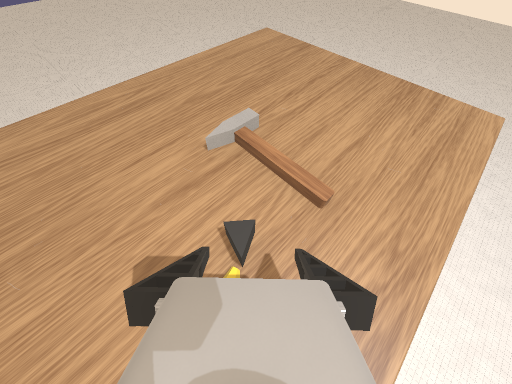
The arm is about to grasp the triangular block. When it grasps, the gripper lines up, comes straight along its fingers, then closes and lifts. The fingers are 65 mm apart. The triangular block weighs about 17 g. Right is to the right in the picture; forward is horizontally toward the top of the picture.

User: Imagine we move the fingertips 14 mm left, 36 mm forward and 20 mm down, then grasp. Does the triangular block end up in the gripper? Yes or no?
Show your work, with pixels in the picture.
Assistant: Open fingertips: (203, 220) and (272, 221)
Their height above the table: 36 mm
Way in: clear.
Between the pads: nothing. They close 1 mm to the side of it.
Answer: No
